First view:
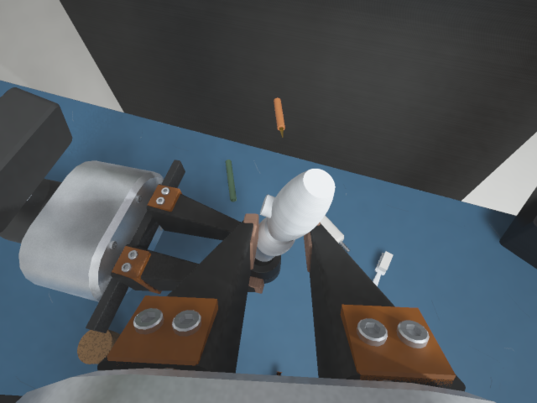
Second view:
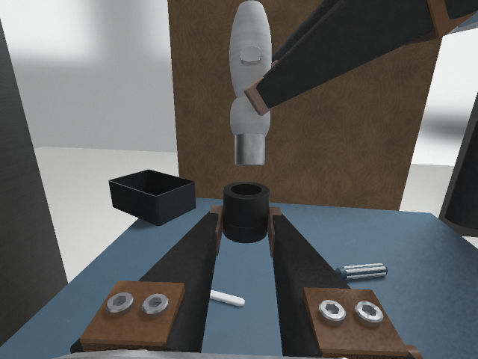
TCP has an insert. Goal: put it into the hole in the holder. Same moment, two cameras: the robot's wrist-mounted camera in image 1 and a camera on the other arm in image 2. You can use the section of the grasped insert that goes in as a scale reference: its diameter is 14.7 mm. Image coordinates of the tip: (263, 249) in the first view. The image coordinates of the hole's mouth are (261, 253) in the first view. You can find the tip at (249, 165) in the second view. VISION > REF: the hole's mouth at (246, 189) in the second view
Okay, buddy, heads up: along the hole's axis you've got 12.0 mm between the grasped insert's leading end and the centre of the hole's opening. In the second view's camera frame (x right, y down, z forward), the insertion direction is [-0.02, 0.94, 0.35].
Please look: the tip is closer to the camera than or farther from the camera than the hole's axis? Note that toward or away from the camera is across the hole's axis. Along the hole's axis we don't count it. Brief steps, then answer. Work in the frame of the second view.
The second view: tip at (249, 165), hole at (246, 189)
The first view: tip at (263, 249), hole at (261, 253)
Let g be the gap along the axis, d the offset away from the second view's camera, and s the offset to the right in the second view
s ≈ 1.4 mm
In the second view it looks 11.9 mm out along the axis: 0.93 g + 0.36 d = 11.9
In the first view it looks 1.2 mm across the axis (right is positive): 0.93 d - 0.38 s = 1.2
Solving: g = 12.1 mm, d = 1.9 mm
Answer: Farther
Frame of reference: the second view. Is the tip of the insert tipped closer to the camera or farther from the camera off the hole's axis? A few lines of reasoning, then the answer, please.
If it were straight, the insert would be seen about 74° from end-on
It's seen about 92° from end-on
Its back end leans 92 - 74 = 18° farther from the camera, so its tip points closer to the camera
Answer: Closer
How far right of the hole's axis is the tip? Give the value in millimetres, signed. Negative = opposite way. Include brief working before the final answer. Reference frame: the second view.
Tip at (249, 165), hole at (246, 189)
Gap along the axis ≈ 12.0 mm
Pushed straight in, it lands at (249, 187)
Its miss has a component of 2.9 px right
Scale that way ≈ 1.99 px/mm
Offset = 2.9 / 1.99 = 1.5 mm
Answer: 1.5
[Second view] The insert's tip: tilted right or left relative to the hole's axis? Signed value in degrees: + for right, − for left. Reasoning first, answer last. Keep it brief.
Tip at (249, 165)
50 mm back along its center line: (250, 60)
If it were straight, that would be at (253, 50)
The difference has a component of 2.7 px left
At about 2.22 px/mm, that's 2.7 / 2.22 = 1.2 mm
Its back end leans asin(1.2 / 50) = 1° that way, so its tip points right
Answer: 1
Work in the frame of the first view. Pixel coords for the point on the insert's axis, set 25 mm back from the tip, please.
(276, 233)
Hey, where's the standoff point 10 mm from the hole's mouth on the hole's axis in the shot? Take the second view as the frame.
(246, 170)
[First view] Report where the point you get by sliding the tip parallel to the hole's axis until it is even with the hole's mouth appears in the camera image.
(264, 256)
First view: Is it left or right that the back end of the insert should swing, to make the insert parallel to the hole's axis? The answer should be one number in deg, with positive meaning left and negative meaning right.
17
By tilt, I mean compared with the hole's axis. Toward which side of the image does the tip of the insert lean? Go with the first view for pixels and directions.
Left
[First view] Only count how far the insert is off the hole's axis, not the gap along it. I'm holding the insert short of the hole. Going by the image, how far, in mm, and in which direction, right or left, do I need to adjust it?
1.2 mm, left
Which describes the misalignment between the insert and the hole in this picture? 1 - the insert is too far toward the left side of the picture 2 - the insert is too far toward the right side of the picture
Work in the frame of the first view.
2
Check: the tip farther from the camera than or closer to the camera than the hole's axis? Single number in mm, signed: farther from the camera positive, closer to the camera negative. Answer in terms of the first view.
-2.0
